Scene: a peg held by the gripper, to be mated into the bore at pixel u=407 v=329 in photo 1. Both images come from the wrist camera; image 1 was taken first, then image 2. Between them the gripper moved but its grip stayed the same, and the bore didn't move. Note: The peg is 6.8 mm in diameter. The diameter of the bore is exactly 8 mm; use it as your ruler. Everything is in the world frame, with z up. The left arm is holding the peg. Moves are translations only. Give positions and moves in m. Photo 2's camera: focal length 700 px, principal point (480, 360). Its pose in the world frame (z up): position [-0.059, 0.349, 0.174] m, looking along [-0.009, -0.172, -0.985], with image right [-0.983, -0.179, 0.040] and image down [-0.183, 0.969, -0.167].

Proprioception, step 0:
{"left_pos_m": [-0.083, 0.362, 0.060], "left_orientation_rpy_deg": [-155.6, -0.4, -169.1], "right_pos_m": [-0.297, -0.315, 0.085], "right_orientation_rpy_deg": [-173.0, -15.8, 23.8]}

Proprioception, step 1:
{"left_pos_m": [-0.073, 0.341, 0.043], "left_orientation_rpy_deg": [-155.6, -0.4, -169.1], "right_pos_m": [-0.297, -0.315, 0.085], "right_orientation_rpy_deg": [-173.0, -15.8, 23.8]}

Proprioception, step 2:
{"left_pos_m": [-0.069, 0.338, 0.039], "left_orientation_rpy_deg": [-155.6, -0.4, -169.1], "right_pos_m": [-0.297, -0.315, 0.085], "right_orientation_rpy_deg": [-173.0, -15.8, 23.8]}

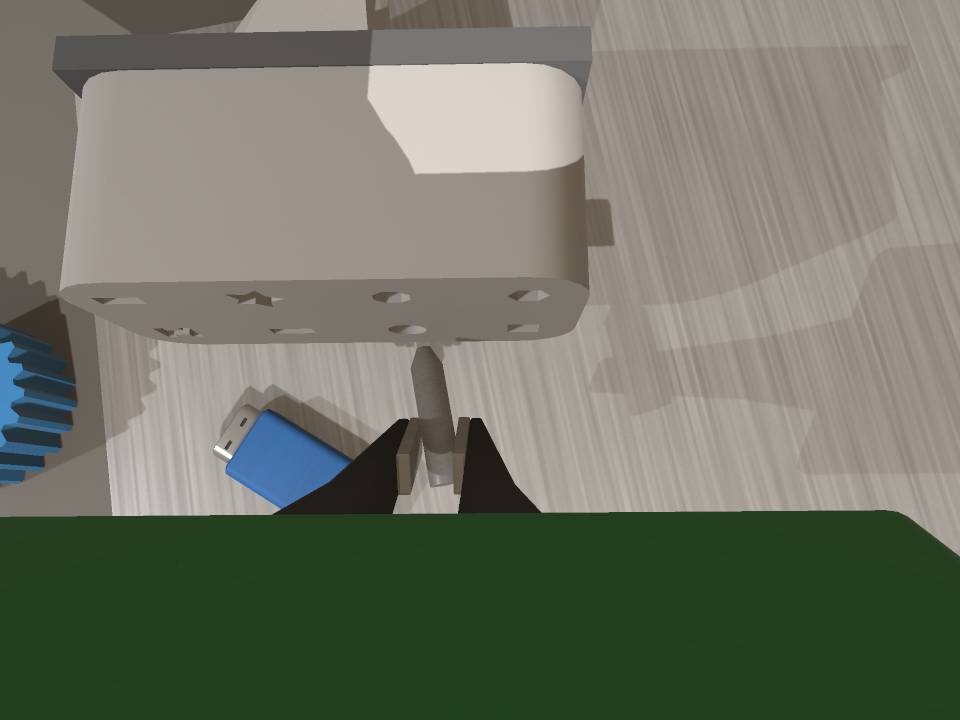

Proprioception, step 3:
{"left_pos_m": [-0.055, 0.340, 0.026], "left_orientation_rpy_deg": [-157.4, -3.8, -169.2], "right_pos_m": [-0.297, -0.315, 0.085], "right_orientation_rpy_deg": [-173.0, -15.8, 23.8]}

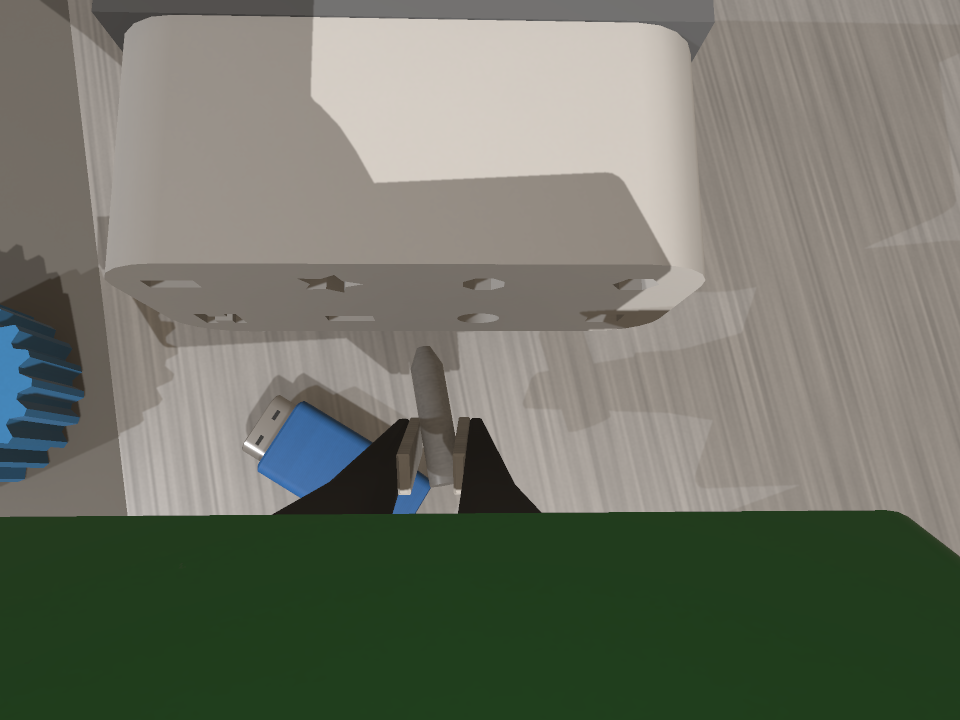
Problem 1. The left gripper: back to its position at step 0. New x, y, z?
[-0.083, 0.362, 0.060]
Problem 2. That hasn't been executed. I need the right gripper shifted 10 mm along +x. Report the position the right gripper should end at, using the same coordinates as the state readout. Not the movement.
[-0.287, -0.315, 0.085]
